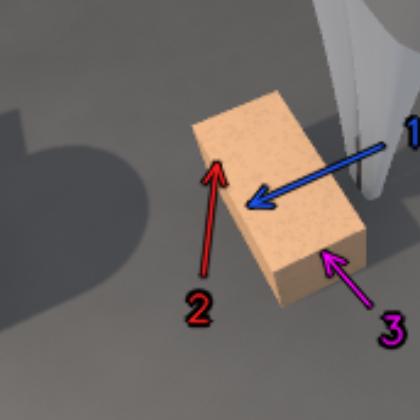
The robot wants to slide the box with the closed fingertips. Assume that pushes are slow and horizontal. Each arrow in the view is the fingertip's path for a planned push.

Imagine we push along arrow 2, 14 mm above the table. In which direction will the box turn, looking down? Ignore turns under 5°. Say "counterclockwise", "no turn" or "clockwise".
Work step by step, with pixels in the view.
The push goes from [203, 275] to [216, 164].
In the view, it goes mostly up.
The center of mass is at [279, 196].
The push's line passes left of the center of mass.
Pushing up, left of the center of mass, turns it clockwise.
Answer: clockwise
